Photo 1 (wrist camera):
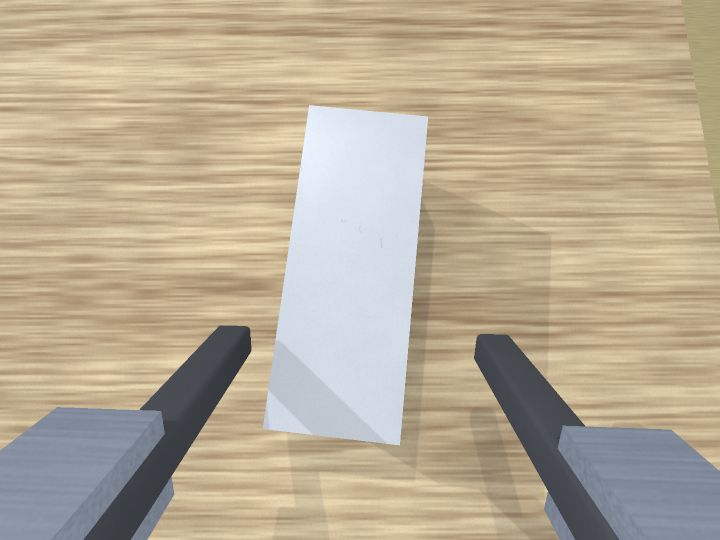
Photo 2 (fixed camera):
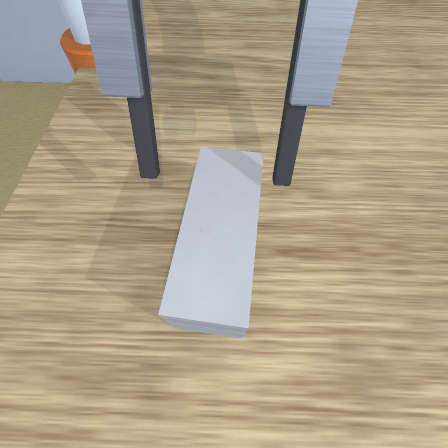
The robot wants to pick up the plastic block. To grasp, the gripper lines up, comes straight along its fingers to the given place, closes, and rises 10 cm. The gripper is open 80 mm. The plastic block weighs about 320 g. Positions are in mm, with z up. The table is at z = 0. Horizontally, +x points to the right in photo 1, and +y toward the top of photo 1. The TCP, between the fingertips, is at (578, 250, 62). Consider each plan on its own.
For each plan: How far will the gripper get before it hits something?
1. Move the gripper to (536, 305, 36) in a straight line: About 36 mm
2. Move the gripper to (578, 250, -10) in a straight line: About 60 mm
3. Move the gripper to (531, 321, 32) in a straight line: About 38 mm
